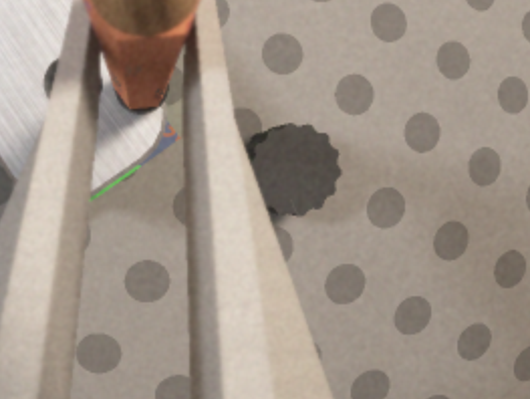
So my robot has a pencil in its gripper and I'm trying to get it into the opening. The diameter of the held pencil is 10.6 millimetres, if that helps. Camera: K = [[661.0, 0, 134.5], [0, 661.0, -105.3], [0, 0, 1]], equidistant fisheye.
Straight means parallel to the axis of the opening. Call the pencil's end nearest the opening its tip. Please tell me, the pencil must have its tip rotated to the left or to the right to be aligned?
To the left.

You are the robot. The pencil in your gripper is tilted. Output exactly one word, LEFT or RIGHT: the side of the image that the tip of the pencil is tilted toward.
RIGHT

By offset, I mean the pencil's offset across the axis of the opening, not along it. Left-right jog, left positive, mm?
13.9 mm

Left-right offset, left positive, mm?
-13.9 mm

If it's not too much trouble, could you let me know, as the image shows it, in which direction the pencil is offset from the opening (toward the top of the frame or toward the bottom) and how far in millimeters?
Toward the bottom of the frame, 1.2 mm

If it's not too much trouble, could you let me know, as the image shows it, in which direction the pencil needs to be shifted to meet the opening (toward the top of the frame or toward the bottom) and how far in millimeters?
Toward the top of the frame, 1.2 mm
